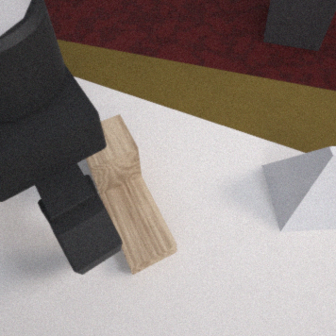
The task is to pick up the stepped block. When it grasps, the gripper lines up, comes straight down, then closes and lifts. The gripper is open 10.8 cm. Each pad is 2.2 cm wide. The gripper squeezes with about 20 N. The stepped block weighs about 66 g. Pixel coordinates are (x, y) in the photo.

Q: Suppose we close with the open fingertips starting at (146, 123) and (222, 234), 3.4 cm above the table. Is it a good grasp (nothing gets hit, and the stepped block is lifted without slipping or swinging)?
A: No
